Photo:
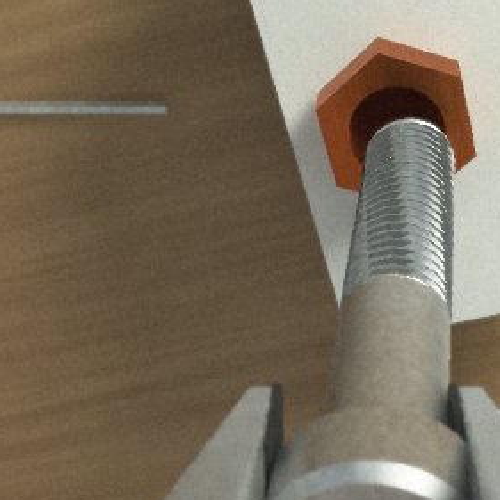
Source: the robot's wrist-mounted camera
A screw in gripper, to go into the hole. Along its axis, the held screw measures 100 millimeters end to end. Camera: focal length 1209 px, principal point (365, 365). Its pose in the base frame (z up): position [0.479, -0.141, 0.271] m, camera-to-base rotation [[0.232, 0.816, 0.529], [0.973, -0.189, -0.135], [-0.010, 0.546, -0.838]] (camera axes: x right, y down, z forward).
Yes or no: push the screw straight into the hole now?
No. Swing the screw's tail end 3.5° to the right, pivoting on its leading end. Move the screw 2.1 mm to the left and 1.0 mm toward the viewer. Then slide it straight in.

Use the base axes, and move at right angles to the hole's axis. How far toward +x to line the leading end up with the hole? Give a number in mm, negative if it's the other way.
-1.4

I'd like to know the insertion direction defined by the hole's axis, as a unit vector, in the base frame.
[0.00, 0.00, -1.00]

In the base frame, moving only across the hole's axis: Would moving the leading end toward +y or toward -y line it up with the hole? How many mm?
1.9 mm -y

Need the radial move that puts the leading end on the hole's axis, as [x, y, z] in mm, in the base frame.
[-1.4, -1.9, 0.0]

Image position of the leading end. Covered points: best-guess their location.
(409, 158)

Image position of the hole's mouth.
(396, 133)

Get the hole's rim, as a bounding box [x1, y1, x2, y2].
[348, 86, 445, 178]

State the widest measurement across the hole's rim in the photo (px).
97

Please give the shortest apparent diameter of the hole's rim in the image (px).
91

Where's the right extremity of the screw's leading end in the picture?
(451, 157)

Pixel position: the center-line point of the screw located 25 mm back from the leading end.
(403, 227)

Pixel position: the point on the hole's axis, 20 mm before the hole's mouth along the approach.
(398, 179)

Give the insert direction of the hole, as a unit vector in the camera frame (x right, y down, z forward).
[0.01, -0.55, 0.84]

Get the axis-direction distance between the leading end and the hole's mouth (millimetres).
9.3

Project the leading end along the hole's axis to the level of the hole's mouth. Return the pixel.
(408, 138)
